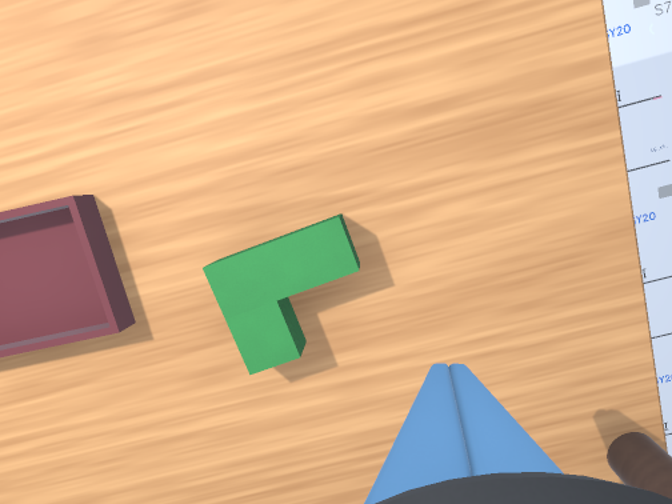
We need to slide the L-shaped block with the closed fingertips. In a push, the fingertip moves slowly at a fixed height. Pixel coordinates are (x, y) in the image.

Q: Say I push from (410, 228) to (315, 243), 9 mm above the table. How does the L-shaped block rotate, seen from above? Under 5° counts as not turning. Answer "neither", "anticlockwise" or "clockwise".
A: anticlockwise
